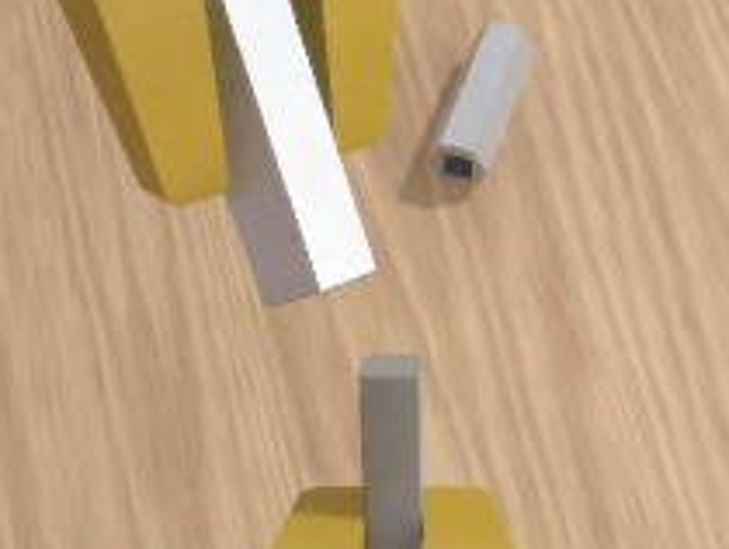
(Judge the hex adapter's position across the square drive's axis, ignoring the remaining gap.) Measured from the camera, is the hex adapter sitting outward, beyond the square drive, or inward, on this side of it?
Outward
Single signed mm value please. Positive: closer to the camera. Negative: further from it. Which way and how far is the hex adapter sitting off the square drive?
-5.2
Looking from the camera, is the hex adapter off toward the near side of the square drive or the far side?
Far side
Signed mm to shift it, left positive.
-7.1 mm
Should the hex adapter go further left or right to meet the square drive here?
right
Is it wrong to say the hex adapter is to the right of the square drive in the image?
Yes
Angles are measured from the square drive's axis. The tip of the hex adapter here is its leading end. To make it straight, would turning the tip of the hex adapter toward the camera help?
No
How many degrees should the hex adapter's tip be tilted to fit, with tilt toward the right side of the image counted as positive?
-16°
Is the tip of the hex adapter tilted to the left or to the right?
The tip is tilted to the right.
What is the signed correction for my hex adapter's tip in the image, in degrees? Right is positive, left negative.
-16°
